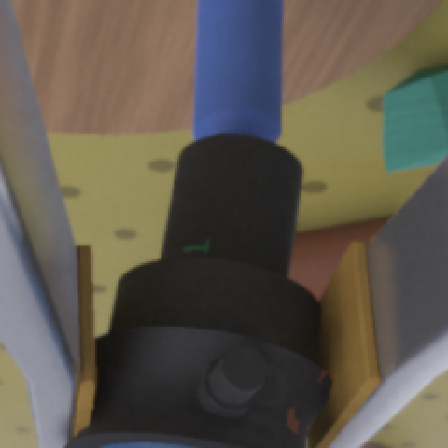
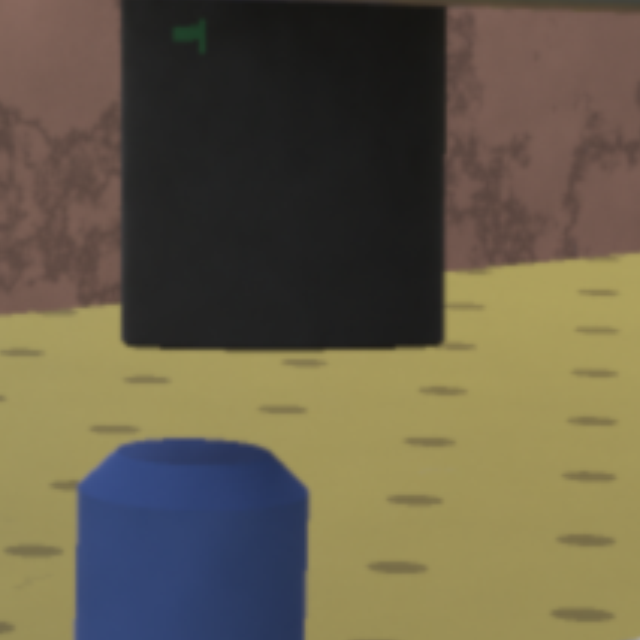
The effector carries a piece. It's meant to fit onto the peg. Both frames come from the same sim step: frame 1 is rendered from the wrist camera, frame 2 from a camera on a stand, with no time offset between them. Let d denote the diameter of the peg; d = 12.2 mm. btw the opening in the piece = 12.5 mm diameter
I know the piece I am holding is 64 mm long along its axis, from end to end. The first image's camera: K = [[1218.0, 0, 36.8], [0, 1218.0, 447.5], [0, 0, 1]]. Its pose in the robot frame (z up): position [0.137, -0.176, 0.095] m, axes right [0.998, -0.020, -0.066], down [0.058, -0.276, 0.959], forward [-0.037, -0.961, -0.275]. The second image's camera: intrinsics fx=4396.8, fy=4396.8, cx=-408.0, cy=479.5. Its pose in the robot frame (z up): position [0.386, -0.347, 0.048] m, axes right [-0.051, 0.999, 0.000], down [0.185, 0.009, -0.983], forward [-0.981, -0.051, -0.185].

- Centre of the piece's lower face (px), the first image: (240, 166)
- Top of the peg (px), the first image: (236, 145)
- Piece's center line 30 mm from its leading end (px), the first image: (206, 375)
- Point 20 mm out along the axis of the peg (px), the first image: (233, 278)
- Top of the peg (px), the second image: (193, 451)
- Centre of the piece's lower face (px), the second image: (282, 345)
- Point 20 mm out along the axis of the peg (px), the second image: (203, 73)
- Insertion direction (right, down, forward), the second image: [0.00, 0.98, 0.19]
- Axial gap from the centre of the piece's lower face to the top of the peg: 5.7 mm
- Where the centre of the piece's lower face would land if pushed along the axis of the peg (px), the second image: (278, 452)
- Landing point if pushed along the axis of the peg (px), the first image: (241, 128)
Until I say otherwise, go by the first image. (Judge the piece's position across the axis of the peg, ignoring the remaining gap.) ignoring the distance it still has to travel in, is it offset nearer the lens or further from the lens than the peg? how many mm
nearer the lens, 4.4 mm
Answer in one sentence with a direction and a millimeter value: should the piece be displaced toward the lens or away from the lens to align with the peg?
It should be displaced 4.4 mm away from the lens.
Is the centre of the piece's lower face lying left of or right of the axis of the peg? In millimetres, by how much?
Right, 0.5 mm
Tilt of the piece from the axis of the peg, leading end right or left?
Right
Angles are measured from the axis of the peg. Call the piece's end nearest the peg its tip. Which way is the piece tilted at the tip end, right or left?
Right
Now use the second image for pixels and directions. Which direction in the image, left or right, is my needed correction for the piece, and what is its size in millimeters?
Left, 4.4 mm
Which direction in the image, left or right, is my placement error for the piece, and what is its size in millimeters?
Right, 4.4 mm
